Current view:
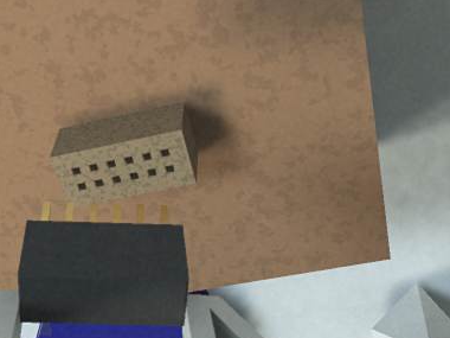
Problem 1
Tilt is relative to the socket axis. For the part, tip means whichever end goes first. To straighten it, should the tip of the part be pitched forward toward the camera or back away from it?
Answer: The tip should be pitched forward toward the camera.
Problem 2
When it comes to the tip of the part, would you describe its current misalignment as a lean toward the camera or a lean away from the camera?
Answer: Away
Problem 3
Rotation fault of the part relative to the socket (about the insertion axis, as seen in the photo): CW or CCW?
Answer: CW
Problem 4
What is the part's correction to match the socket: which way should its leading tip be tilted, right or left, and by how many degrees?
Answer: Right, 6 degrees
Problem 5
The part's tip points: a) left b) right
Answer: a
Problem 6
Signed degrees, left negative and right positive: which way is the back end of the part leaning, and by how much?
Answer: +6°
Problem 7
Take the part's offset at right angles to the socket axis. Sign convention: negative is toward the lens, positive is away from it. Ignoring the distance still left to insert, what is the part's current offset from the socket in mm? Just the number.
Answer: -10
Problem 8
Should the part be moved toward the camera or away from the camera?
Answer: away from the camera
